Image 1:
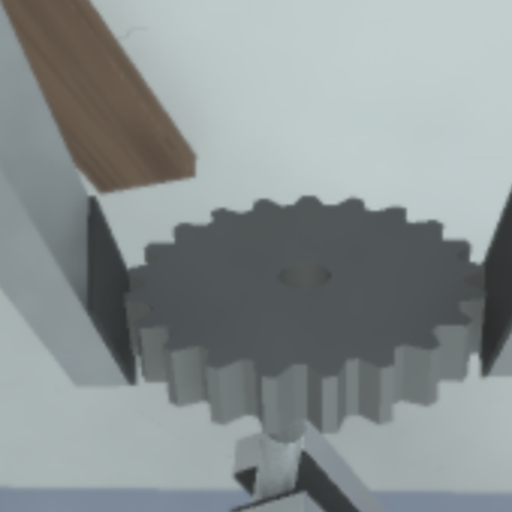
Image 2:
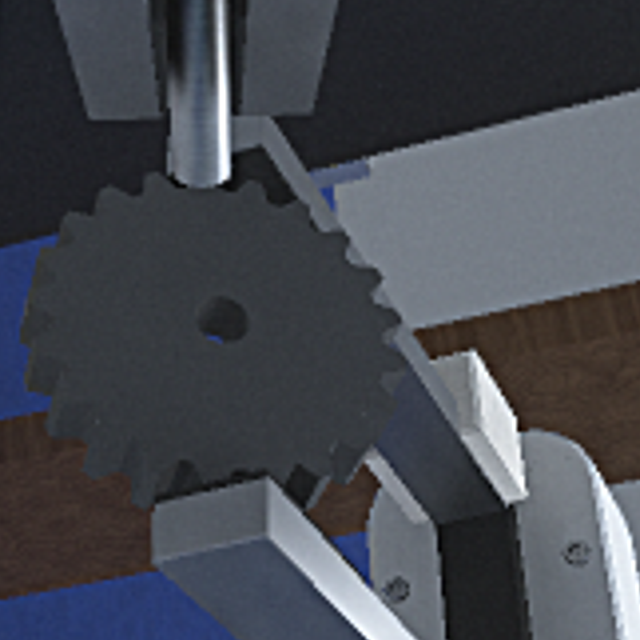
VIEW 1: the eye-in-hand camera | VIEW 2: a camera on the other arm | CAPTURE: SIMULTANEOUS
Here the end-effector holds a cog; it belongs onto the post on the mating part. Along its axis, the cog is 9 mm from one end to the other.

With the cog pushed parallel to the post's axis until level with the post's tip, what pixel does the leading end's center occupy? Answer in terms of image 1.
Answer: [287, 436]
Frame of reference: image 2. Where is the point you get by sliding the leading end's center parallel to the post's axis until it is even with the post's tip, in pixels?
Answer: [219, 170]
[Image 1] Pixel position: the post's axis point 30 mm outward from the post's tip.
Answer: [306, 293]
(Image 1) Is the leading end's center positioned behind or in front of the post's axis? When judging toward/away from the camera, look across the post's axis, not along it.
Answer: in front
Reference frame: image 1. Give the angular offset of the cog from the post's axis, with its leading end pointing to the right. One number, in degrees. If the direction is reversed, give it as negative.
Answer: 9
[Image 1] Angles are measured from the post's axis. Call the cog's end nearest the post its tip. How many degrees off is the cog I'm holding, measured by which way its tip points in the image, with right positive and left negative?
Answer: 9°
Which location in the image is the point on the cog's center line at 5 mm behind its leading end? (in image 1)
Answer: [305, 299]
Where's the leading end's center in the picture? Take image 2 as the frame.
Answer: [221, 319]
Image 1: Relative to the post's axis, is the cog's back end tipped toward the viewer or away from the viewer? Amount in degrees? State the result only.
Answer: away, 13 degrees
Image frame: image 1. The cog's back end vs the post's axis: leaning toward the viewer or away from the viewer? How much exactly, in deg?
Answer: away, 13 degrees
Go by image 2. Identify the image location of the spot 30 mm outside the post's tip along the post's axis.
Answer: [207, 343]
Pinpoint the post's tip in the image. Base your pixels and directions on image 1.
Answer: [284, 426]
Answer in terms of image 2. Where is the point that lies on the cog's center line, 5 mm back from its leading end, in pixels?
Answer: [213, 341]
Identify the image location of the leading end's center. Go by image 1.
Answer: [305, 329]
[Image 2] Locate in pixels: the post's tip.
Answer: [202, 168]
